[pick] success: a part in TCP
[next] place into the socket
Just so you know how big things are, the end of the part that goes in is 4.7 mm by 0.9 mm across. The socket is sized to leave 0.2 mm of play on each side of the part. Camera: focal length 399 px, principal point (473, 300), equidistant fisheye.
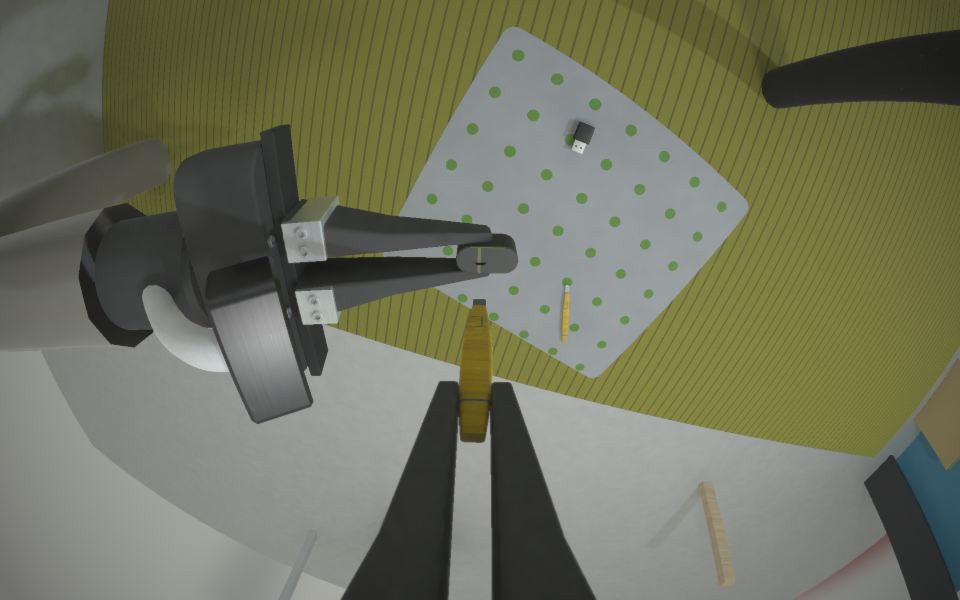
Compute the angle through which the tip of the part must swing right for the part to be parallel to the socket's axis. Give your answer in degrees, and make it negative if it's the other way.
-1

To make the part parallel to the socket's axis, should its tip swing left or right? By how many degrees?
left, 1 degree

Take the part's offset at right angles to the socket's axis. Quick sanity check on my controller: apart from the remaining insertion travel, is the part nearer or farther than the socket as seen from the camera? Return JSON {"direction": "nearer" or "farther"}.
{"direction": "farther"}

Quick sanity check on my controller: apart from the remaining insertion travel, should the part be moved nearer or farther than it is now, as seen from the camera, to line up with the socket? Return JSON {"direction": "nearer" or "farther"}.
{"direction": "nearer"}

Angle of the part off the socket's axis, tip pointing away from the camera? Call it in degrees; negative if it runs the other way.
+12

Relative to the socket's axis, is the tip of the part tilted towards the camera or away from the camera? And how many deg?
away, 12 degrees
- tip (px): (479, 299)
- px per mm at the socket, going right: 2.3
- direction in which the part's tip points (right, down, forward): [0.03, -0.32, 0.95]
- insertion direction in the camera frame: [0.01, -0.52, 0.85]
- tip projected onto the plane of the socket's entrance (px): (479, 268)
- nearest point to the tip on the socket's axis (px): (480, 294)
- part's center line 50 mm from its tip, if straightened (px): (479, 394)
